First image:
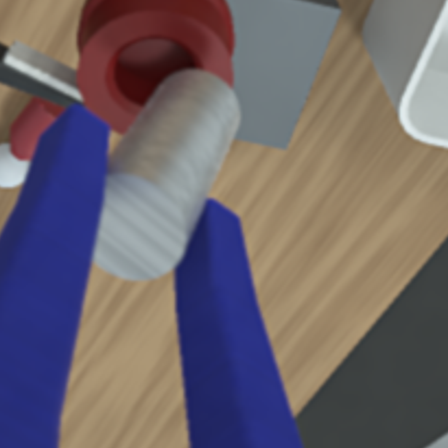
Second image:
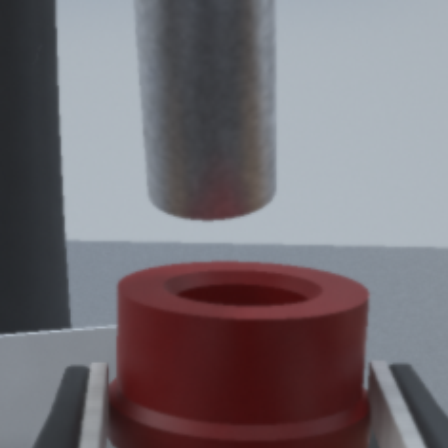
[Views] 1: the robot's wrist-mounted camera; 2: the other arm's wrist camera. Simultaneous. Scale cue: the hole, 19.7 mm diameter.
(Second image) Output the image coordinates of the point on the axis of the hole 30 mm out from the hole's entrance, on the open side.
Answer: (250, 78)
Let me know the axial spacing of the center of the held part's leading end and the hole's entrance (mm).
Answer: 13
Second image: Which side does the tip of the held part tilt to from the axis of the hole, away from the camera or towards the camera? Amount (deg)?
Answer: 19.4° away
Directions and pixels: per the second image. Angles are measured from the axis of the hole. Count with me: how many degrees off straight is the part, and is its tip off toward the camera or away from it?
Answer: 19.4 degrees, away from the camera.
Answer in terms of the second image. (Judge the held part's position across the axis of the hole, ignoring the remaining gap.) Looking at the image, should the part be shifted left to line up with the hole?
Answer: No
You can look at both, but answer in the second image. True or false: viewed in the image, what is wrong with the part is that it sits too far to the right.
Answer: False
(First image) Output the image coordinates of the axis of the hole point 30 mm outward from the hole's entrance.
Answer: (153, 162)
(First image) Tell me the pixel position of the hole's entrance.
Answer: (155, 78)
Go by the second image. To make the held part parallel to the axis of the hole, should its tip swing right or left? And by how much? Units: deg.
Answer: 3.1° left
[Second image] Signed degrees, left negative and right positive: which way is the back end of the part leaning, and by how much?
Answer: -3.1°
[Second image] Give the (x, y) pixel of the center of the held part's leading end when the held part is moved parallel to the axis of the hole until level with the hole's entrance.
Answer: (209, 274)
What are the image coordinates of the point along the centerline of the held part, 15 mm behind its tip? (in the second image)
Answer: (208, 96)
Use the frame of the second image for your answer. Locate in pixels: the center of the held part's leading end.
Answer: (212, 189)
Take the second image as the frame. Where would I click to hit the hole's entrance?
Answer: (242, 287)
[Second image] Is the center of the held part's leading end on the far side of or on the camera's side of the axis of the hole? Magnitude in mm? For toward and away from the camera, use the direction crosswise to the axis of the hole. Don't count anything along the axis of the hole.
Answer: 8 mm to the far side
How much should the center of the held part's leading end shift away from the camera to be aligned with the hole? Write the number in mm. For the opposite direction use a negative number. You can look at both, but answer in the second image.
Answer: -8
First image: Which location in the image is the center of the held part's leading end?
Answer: (196, 111)
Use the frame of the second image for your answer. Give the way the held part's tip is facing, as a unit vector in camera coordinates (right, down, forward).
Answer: [0.05, 0.83, 0.56]
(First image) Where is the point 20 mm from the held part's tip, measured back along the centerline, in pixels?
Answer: (173, 150)
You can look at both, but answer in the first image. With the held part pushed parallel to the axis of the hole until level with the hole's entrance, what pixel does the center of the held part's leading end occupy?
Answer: (194, 77)
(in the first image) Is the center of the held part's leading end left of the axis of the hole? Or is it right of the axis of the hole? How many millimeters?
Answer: 9 mm right
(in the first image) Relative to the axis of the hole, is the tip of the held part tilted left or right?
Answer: right
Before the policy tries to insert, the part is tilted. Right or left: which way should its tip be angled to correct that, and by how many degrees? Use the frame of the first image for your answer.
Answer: Left, 14.6 degrees
